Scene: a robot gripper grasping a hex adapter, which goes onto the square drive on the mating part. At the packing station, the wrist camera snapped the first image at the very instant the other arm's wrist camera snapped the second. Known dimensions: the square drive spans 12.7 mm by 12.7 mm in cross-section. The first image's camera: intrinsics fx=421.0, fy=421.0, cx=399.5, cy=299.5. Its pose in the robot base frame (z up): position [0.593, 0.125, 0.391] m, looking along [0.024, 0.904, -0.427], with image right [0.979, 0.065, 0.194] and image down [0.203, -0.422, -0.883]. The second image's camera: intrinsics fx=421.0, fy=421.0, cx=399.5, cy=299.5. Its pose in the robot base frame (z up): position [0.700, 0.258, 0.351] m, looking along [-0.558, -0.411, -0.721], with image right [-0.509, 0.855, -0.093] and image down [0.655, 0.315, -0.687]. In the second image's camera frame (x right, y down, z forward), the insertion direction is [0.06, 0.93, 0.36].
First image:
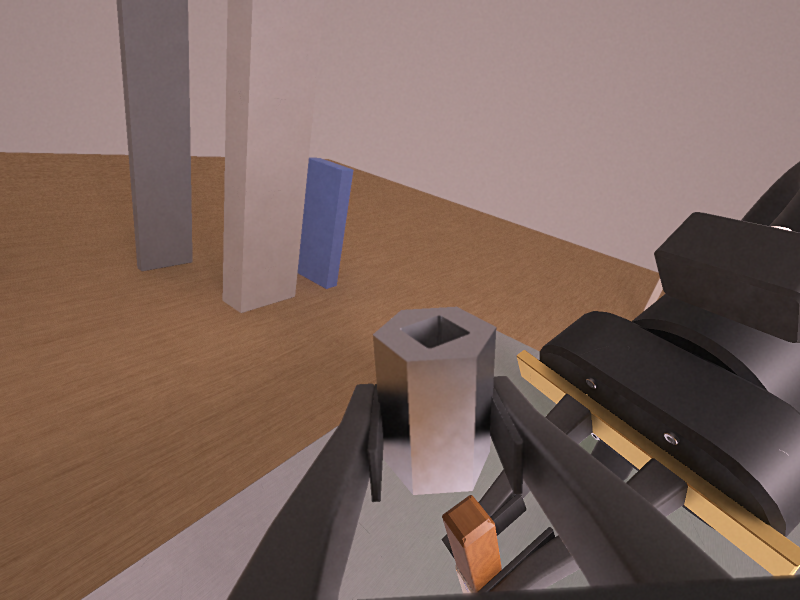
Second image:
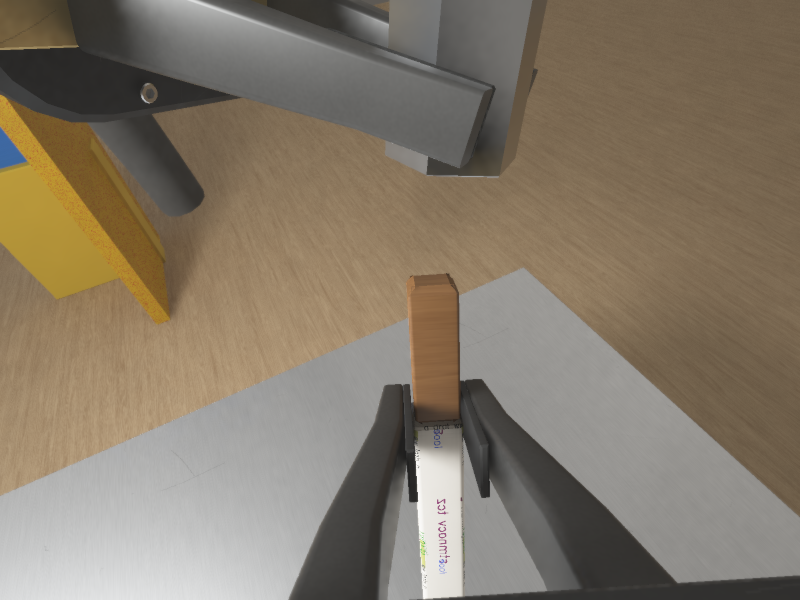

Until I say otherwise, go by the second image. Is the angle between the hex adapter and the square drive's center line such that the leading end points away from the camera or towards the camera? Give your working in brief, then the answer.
If it were straight, the hex adapter would be seen about 87° from end-on
It's seen about 74° from end-on
Its rear end leans 87 - 74 = 13° towards the camera, so its leading end points away from the camera
Final answer: Away
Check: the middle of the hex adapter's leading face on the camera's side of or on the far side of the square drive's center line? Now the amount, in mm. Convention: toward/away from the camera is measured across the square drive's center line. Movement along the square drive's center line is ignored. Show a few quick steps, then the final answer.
The second image: leading end at (451, 157), square drive at (431, 279)
The first image: leading end at (436, 455), square drive at (467, 517)
Let g be the gap along the axis, d the offset away from the second image's camera, and s the offset to the right in the second image
s ≈ 5.7 mm
In the second image it looks 28.6 mm out along the axis: 0.95 g + 0.32 d - 0.01 s = 28.6
In the first image it looks -4.6 mm across the axis (right is positive): -0.95 d - 0.31 s = -4.6
Solving: g = 29.2 mm, d = 3.0 mm
Final answer: Far side, 3.0 mm
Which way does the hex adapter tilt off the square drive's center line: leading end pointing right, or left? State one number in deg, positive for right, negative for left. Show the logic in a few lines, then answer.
Leading end at (451, 157)
20 mm back along its center line: (462, 61)
If it were straight, that would be at (449, 62)
The difference has a component of 12.3 px right
At about 4.72 px/mm, that's 12.3 / 4.72 = 2.6 mm
Its rear end leans asin(2.6 / 20) = 7° that way, so its leading end points left
Final answer: -7
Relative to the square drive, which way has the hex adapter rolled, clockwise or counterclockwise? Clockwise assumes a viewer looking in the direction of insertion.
Counterclockwise
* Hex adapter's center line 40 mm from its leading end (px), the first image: (434, 334)
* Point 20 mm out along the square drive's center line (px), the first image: (459, 483)
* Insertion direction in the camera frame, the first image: [0.21, 0.79, 0.58]
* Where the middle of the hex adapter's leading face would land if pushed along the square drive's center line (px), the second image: (453, 275)
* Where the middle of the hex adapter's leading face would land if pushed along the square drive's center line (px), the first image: (450, 506)
